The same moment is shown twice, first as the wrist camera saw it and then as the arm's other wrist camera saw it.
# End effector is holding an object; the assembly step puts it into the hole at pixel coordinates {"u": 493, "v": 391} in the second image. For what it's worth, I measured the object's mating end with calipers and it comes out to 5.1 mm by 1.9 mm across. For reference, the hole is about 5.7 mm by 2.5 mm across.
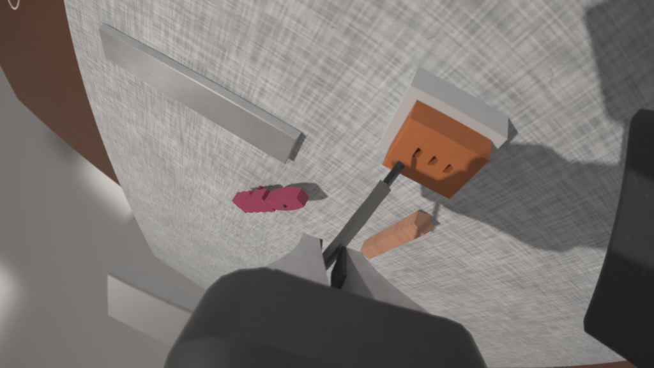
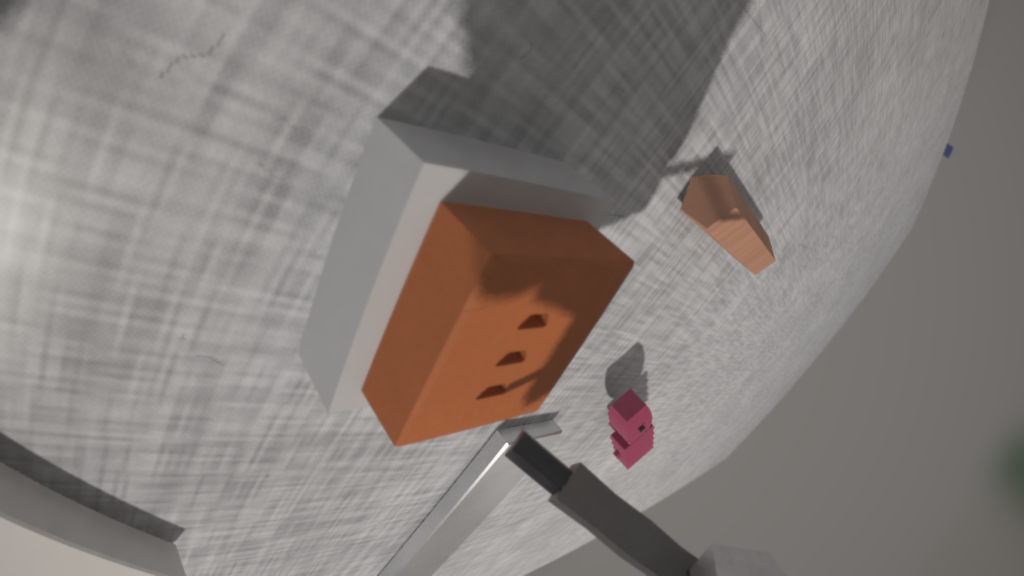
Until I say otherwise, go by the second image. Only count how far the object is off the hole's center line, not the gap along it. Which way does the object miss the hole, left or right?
left

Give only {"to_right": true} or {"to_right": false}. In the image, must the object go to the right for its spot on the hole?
{"to_right": true}

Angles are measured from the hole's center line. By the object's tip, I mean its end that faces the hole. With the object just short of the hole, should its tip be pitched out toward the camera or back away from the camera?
Back away from the camera

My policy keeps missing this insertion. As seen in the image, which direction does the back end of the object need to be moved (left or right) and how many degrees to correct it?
Left, 10.5 degrees

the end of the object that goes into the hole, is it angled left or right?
left

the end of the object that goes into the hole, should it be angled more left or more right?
right

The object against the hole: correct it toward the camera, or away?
toward the camera
